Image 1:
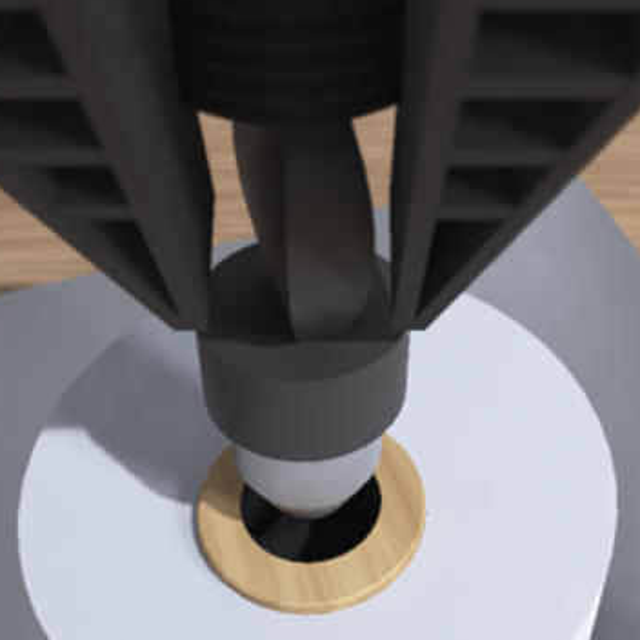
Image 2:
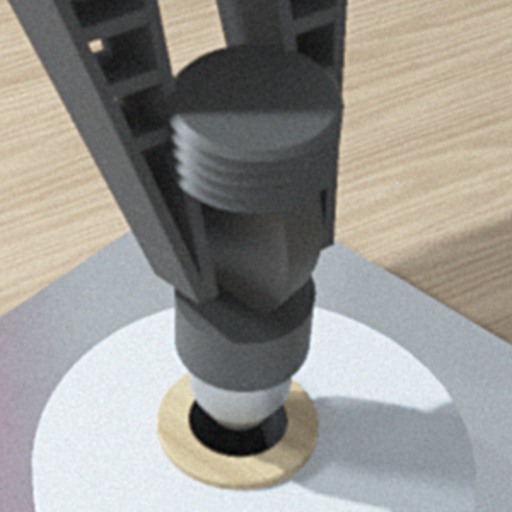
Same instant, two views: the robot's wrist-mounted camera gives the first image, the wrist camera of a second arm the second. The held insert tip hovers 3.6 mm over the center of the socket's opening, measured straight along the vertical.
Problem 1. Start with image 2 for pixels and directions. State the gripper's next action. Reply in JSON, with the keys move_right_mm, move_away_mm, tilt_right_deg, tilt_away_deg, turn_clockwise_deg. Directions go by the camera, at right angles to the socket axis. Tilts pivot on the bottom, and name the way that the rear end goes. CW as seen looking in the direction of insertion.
{"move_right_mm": -0.1, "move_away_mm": 0.0, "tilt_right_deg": 0, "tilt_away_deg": 4, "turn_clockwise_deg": 0}
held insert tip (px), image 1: [308, 485]
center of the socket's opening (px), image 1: [310, 500]
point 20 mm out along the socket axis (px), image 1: [301, 409]
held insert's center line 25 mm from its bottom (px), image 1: [304, 357]
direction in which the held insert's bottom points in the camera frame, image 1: [0.00, 0.75, 0.66]
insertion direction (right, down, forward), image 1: [0.04, 0.72, 0.69]
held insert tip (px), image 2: [239, 406]
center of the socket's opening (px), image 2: [237, 418]
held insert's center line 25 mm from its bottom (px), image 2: [243, 323]
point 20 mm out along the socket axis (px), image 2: [242, 349]
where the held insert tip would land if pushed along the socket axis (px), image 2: [238, 418]
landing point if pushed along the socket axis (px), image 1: [310, 500]
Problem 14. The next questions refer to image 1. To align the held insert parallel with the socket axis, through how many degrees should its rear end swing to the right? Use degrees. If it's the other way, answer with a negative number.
-3
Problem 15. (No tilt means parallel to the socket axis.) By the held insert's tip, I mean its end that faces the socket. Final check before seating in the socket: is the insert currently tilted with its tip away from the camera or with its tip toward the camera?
It is tilted with its tip 2° toward the camera.
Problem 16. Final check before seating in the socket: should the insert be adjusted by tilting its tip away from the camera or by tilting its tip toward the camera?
It should be adjusted by tilting its tip 2° away from the camera.
